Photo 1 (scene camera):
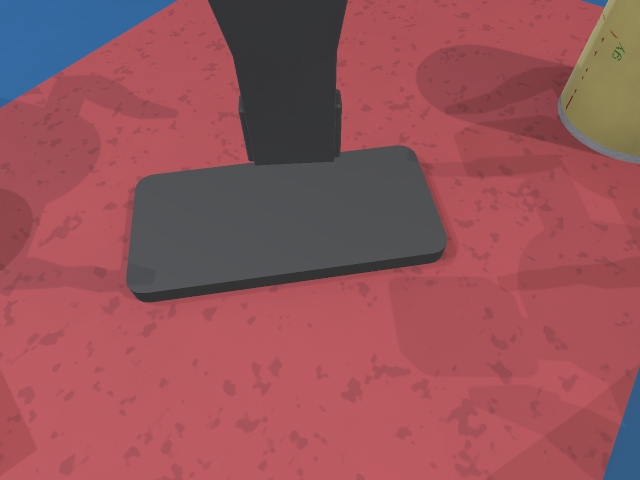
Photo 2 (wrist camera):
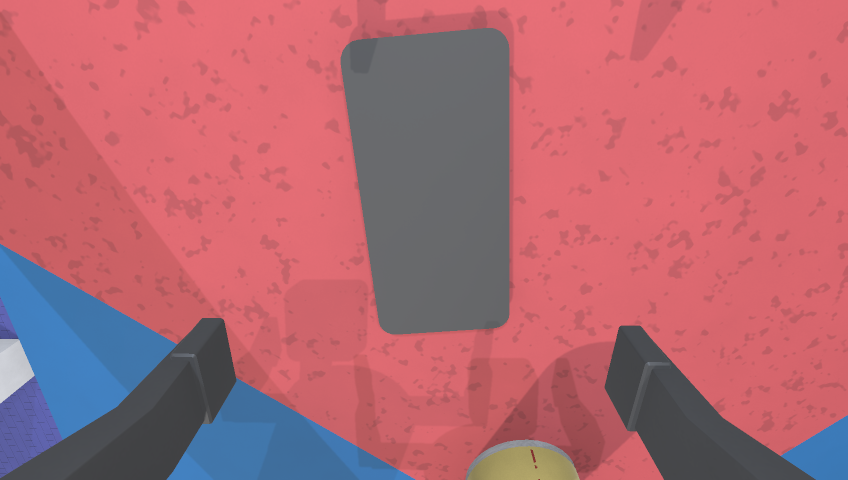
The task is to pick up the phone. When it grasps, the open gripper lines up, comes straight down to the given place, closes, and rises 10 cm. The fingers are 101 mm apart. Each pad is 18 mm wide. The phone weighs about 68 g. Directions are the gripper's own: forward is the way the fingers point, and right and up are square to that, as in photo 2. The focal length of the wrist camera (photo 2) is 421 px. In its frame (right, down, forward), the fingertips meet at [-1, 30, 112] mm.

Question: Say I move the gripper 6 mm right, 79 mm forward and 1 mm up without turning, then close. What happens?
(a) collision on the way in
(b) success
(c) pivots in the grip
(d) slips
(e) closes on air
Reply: e

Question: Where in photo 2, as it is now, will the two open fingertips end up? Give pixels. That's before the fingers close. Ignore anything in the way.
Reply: [321, 233] and [552, 237]

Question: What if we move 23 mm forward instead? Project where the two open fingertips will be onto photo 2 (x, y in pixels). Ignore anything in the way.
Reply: [262, 303] and [581, 309]

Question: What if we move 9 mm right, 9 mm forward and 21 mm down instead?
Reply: [286, 387] and [615, 393]

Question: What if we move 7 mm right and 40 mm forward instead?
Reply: [300, 279] and [586, 284]

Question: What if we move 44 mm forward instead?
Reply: [283, 272] and [561, 277]

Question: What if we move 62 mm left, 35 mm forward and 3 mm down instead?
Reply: [96, 289] and [390, 294]

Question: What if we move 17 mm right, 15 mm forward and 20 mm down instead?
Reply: [315, 372] and [633, 378]

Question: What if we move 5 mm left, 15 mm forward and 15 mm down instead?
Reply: [244, 360] and [567, 366]

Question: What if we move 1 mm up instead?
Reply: [230, 348] and [611, 355]
